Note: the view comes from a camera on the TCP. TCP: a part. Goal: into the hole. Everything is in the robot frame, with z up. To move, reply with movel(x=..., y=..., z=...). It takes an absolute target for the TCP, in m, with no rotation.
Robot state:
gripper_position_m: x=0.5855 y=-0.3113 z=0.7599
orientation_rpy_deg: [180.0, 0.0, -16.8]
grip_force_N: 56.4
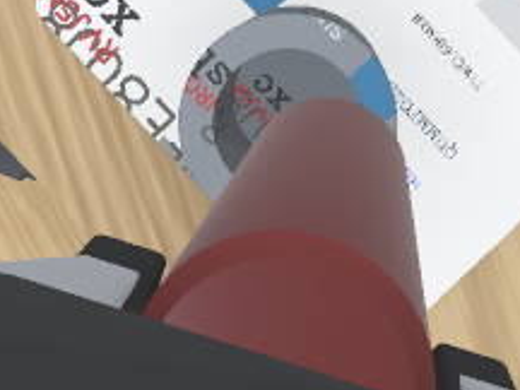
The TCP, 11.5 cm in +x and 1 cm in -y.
movel(x=0.7005, y=-0.3213, z=0.7599)
